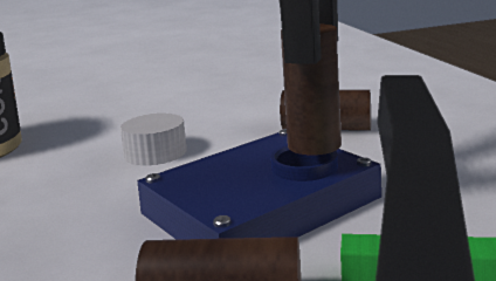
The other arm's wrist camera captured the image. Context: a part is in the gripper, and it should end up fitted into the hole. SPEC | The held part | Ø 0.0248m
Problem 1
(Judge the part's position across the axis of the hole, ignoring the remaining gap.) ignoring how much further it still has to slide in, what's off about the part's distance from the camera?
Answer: it's too close
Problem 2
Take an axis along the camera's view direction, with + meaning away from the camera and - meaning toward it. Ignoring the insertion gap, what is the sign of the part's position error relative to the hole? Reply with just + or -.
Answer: -
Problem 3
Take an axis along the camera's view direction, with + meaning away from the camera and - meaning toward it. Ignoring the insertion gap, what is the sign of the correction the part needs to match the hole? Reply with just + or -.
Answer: +
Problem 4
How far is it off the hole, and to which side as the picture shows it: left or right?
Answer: 5.2 mm to the right
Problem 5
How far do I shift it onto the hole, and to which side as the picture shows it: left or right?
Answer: 5.2 mm to the left
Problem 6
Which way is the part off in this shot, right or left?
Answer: It's off to the right.
